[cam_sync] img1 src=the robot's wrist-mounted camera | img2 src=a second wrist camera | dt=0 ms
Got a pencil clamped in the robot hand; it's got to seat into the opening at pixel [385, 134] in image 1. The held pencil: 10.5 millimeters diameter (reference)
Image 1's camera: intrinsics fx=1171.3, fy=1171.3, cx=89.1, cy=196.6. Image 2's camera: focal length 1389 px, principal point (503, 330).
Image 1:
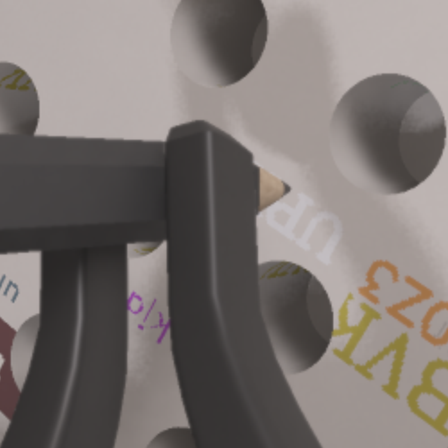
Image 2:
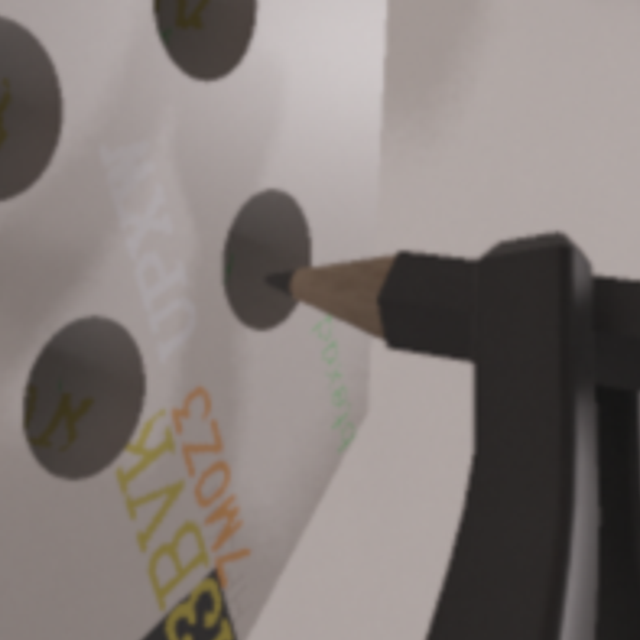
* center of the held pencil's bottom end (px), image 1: (287, 188)
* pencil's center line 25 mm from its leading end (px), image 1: (184, 190)
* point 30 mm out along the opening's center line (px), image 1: (279, 125)
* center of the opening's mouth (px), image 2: (268, 260)
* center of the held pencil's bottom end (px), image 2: (267, 279)
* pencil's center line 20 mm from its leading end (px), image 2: (442, 305)
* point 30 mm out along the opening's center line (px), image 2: (513, 294)
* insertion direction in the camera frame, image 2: [-0.87, -0.13, 0.47]
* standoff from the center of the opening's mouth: 9.0 mm
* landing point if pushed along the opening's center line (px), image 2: (196, 269)
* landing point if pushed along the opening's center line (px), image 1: (317, 188)

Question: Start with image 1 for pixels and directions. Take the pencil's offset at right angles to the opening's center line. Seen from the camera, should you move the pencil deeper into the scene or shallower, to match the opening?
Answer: Shallower
